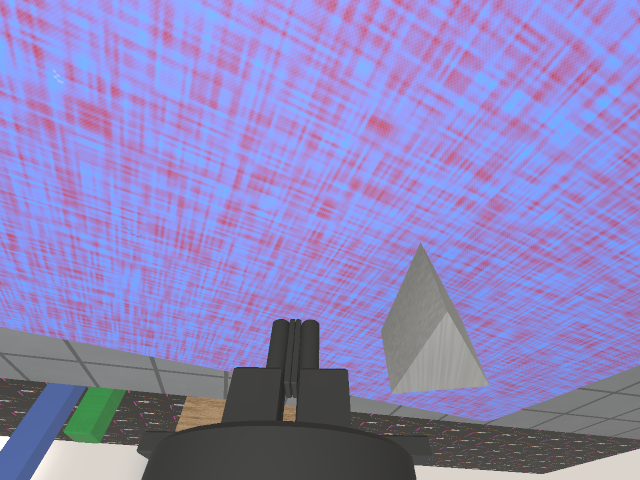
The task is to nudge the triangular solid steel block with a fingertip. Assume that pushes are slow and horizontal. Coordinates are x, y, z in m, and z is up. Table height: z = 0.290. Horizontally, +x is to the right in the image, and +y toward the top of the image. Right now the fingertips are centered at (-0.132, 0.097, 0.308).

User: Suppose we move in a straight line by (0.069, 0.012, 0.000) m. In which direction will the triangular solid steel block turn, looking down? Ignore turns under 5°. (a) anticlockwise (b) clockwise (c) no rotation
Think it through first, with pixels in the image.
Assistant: The push goes from (296, 327) to (453, 314).
In the image, it goes mostly right.
The center of mass is at (430, 333).
The push's line passes above the center of mass.
Pushing right, above the center of mass, turns it clockwise.
Answer: b
